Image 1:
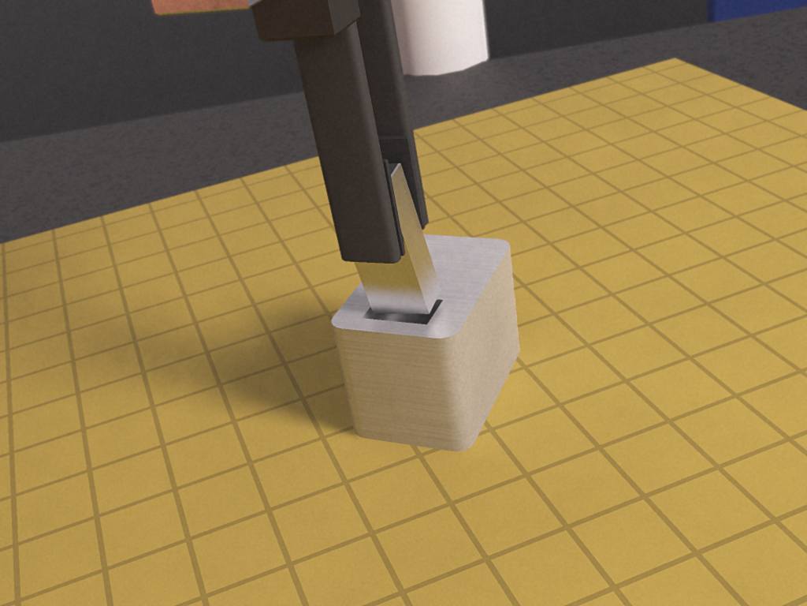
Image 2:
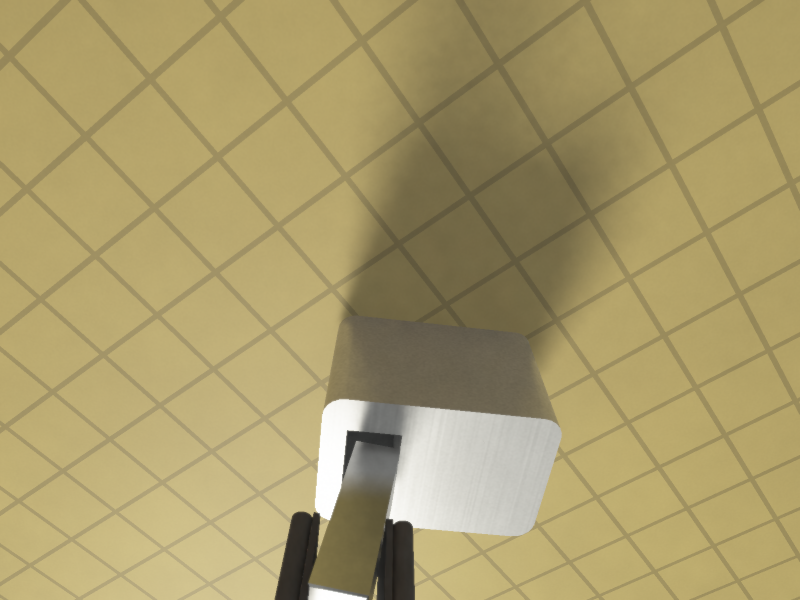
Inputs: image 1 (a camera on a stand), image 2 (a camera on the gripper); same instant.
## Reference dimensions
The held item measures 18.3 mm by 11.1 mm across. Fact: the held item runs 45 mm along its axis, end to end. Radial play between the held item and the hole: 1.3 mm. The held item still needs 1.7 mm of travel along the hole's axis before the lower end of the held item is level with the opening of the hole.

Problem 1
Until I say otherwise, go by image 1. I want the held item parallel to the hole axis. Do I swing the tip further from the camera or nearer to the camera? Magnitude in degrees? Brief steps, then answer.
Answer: If it were straight, the held item would be seen about 59° from end-on
It's seen about 55° from end-on
Its rear end leans 59 - 55 = 4° nearer to the camera, so its tip points further from the camera
=> 4 degrees nearer
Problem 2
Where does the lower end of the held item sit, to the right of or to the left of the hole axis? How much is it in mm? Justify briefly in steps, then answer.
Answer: Tip at (407, 302), hole at (402, 308)
Gap along the axis ≈ 1.7 mm
Pushed straight in, it lands at (408, 307)
Its miss has a component of 5.9 px to the right
Scale that way ≈ 3.35 px/mm
Offset = 5.9 / 3.35 = 1.8 mm
=> 1.8 mm right
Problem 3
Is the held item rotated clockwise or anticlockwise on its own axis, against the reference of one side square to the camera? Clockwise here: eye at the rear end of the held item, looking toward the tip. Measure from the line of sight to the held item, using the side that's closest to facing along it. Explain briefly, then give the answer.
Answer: Across its tip, its midline runs from (381, 302) to (434, 302)
Square to the camera, that would run from (380, 312) to (435, 292)
So it's rolled about 32° clockwise
=> Clockwise
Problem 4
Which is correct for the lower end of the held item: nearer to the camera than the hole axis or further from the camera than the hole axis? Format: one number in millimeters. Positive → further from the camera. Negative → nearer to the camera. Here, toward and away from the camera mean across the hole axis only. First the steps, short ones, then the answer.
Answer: Image 1: tip at (407, 302), hole at (402, 308)
Image 2: tip at (374, 474), hole at (370, 464)
Let g be the gap along the axis, d the offset away from image 1's camera, and s the offset to the right in image 1
s ≈ 1.8 mm
In image 1 it looks 1.7 mm out along the axis: 0.86 g + 0.52 d = 1.7
In image 2 it looks 1.2 mm across the axis (right is positive): 0.91 d + 0.4 s = 1.2
Solving: g = 1.7 mm, d = 0.5 mm
=> 0.5
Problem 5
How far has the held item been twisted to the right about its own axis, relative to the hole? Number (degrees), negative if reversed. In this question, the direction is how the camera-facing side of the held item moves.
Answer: 0
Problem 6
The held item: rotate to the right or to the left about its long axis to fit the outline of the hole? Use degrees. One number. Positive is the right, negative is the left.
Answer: 0
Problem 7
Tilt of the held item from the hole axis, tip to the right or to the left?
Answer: Right
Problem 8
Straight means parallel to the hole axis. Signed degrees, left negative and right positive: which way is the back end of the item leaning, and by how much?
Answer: -8°
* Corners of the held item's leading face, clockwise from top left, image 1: (387, 291), (440, 291), (428, 314), (375, 313)
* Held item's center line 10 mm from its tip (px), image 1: (398, 276)
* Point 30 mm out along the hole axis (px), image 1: (387, 219)
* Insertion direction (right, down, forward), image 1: [0.14, 0.85, 0.51]
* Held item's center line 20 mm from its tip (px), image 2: (359, 530)
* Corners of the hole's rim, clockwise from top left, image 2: (346, 430), (402, 435), (392, 497), (340, 492)
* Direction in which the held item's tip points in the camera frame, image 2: [0.13, -0.35, 0.93]
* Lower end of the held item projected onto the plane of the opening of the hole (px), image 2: (374, 469)
